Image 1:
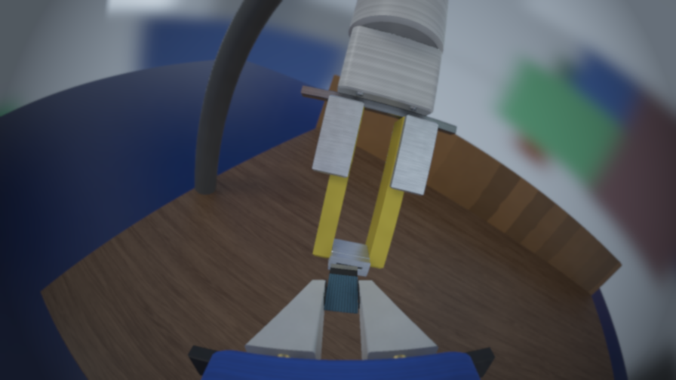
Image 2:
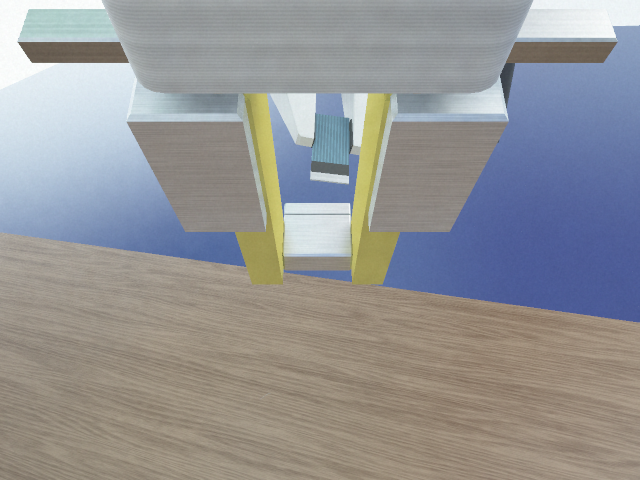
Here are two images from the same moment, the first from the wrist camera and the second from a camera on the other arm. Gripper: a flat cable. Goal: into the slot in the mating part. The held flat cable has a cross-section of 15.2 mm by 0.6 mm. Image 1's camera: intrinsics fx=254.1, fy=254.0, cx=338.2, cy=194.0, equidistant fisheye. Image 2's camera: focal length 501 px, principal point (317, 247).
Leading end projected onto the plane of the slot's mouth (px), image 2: (329, 201)
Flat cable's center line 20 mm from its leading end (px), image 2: (330, 146)
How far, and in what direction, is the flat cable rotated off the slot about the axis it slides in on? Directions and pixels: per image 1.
7 degrees counterclockwise
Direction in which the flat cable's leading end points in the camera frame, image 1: [0.06, -0.29, 0.96]
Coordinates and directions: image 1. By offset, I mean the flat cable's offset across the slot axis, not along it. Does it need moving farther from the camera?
Yes.
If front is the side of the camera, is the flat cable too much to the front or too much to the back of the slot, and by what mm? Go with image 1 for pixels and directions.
Too much to the front, 7 mm.
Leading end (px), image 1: (344, 265)
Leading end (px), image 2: (329, 181)
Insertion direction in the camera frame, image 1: [0.02, -0.30, 0.95]
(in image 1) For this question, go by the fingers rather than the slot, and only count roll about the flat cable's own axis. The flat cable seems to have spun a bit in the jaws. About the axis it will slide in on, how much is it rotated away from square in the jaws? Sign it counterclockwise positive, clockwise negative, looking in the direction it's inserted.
-6°
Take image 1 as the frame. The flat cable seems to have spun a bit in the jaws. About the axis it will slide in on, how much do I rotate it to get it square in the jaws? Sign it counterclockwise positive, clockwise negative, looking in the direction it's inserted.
6°
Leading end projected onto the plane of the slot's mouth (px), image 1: (344, 256)
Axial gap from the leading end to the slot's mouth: 10 mm
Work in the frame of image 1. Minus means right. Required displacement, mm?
-3 mm
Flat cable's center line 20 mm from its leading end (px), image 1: (342, 286)
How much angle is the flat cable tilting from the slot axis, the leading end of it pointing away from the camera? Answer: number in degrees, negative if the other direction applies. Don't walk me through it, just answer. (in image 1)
1
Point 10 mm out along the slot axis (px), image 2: (317, 192)
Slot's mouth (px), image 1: (349, 266)
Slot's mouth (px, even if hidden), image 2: (317, 211)
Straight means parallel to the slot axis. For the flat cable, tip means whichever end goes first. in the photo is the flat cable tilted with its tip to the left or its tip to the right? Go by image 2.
left
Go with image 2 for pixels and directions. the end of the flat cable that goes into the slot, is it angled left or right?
left
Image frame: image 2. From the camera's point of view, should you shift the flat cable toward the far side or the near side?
The far side
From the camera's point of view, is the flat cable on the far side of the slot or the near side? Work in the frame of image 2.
The near side
